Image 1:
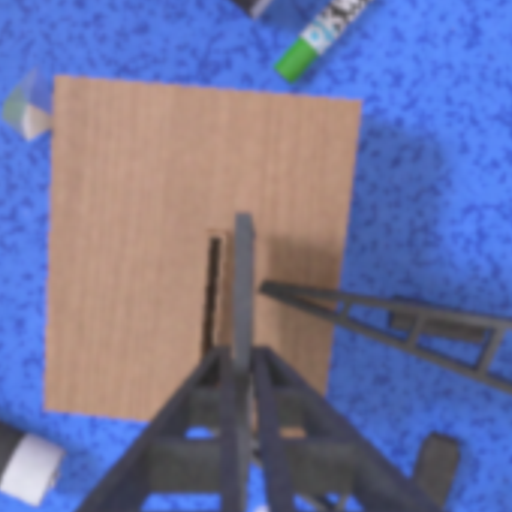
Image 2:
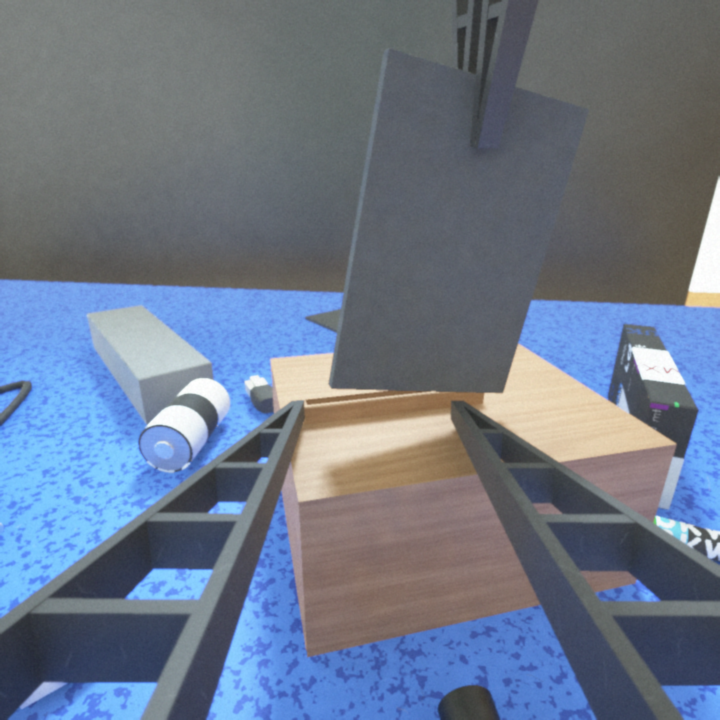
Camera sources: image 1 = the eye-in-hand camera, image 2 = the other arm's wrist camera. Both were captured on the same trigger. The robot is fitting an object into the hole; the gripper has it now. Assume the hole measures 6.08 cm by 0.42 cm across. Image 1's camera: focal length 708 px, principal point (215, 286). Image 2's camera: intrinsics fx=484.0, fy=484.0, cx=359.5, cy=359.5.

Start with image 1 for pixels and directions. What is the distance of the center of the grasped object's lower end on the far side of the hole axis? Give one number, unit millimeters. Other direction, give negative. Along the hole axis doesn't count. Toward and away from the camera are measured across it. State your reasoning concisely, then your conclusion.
Image 1: leading end at (248, 325), hole at (208, 327)
Image 2: leading end at (420, 389), hole at (394, 392)
Let g be the gap along the axis, d the offset away from image 1's camera, and s the offset to the right in image 1
s ≈ 12.6 mm
In image 1 it looks -4.8 mm out along the axis: 0.28 g + 0.96 d - 0.09 s = -4.8
In image 2 it looks 1.4 mm out along the axis: 0.9 g - 0.08 d - 0.43 s = 1.4
Solving: g = 7.1 mm, d = -5.9 mm
So: -5.9
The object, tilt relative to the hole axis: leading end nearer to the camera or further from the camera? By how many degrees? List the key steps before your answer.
Leading end at (248, 325)
50 mm back along its center line: (245, 344)
If it were straight, that would be at (241, 378)
The difference has a component of 33.5 px nearer to the camera
At about 3.84 px/mm, that's 33.5 / 3.84 = 8.7 mm
Its tail end leans asin(8.7 / 50) = 10° that way, so its leading end points further from the camera
So: Further, 10°
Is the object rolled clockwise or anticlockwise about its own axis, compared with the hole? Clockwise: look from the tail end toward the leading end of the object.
Anticlockwise
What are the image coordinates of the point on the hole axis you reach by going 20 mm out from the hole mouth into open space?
(202, 345)
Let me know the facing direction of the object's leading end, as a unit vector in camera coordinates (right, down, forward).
[0.06, -0.04, 1.00]
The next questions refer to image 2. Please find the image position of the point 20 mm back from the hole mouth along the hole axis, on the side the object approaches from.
(396, 337)
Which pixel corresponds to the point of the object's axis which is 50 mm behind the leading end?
(459, 226)
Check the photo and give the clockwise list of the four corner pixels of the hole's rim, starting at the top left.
(305, 399), (474, 381), (479, 386), (306, 405)
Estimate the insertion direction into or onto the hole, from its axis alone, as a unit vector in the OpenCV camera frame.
[0.00, 0.93, 0.38]
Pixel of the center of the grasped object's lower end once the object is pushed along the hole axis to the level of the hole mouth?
(419, 409)
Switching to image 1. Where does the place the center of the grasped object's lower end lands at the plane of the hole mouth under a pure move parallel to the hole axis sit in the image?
(249, 319)
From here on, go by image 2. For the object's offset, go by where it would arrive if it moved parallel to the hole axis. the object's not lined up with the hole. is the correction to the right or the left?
to the left
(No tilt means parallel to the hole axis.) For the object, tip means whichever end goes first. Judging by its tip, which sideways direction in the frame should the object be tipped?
Right
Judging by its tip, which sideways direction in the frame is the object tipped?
Left
